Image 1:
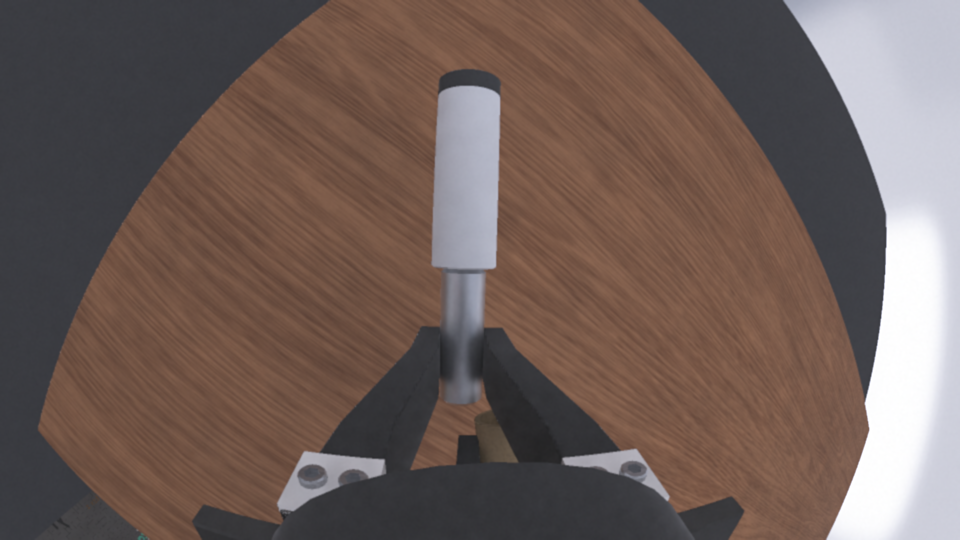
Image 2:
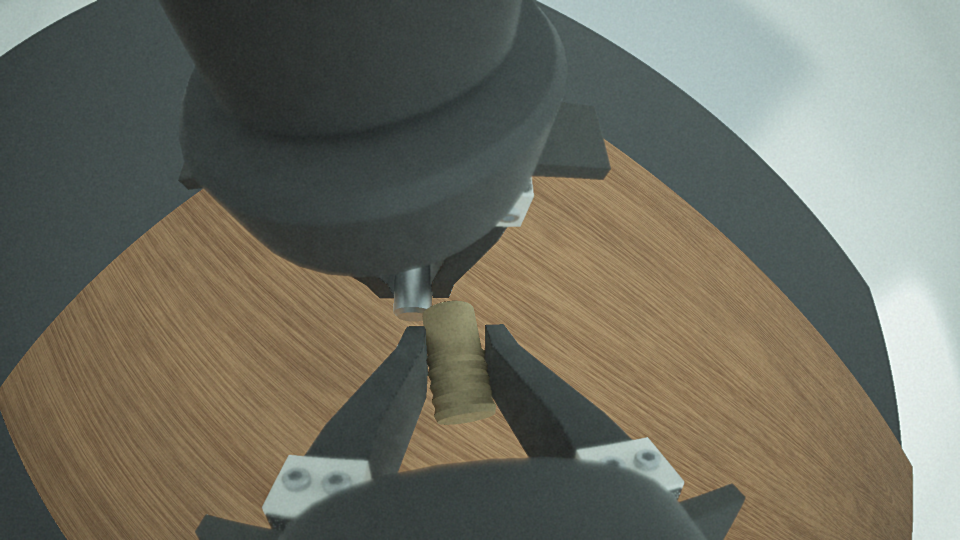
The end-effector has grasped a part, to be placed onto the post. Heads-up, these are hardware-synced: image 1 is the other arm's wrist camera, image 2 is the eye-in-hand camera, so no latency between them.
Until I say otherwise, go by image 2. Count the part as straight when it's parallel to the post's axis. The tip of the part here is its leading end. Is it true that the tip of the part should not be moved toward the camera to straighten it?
No

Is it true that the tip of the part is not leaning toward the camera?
Yes

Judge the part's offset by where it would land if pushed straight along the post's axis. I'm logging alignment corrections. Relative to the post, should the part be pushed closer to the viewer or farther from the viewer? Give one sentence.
It should be pushed farther from the viewer.

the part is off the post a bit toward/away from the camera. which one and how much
toward, 13.2 mm

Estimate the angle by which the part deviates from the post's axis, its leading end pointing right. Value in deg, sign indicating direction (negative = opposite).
-7

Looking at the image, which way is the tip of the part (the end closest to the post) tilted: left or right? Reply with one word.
left
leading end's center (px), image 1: [501, 416]
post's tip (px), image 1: [460, 399]
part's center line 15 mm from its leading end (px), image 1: [504, 448]
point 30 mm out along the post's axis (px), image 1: [459, 455]
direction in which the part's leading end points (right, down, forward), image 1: [-0.11, -0.99, 0.06]
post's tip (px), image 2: [412, 317]
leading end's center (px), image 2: [448, 312]
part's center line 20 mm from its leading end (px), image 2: [455, 355]
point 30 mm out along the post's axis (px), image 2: [412, 380]
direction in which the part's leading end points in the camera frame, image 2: [-0.18, -0.83, 0.52]
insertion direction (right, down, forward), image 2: [-0.05, -0.91, 0.42]
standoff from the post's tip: 2.2 mm
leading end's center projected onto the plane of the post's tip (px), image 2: [447, 308]
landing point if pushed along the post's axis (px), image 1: [501, 411]

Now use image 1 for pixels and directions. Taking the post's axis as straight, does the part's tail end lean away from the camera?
no

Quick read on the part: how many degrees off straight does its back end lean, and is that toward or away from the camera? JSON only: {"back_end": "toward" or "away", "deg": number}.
{"back_end": "toward", "deg": 7}
